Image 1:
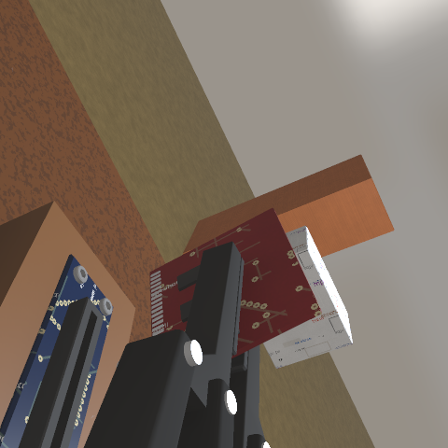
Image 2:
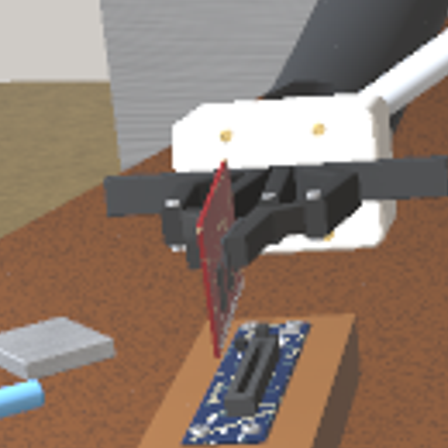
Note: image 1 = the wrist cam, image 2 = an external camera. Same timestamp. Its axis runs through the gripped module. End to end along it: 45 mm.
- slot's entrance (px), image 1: [74, 383]
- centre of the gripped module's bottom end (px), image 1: [152, 325]
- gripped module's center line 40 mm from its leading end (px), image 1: [277, 261]
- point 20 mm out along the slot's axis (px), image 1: [138, 360]
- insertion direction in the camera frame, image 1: [-0.89, 0.39, 0.25]
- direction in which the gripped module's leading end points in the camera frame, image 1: [-0.87, 0.47, 0.11]
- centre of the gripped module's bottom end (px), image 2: [229, 320]
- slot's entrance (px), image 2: [252, 365]
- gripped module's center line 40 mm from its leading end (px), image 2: [214, 206]
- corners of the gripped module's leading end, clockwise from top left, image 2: [238, 285], [243, 285], [220, 358], [215, 358]
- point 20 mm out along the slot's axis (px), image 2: [246, 307]
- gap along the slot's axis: 20.5 mm
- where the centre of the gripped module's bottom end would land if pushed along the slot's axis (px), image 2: [236, 381]
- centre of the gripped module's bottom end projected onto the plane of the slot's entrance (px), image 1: [91, 347]
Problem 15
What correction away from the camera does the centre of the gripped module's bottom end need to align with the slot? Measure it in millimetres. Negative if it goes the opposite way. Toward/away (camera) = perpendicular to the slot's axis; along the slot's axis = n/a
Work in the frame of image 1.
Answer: -13.2
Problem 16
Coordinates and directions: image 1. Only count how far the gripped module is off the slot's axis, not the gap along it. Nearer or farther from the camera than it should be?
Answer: farther
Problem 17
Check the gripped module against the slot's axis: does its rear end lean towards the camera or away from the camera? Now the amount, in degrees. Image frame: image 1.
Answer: away, 7.0°
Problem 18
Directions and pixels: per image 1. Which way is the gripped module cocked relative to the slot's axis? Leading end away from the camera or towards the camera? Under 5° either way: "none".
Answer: towards
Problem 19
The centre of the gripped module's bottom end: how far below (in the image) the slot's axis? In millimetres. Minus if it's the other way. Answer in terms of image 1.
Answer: -7.5
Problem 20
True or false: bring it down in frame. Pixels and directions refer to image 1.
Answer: True
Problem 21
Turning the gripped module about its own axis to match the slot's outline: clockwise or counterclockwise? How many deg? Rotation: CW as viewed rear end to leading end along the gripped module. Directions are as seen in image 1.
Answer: counterclockwise, 0.6°
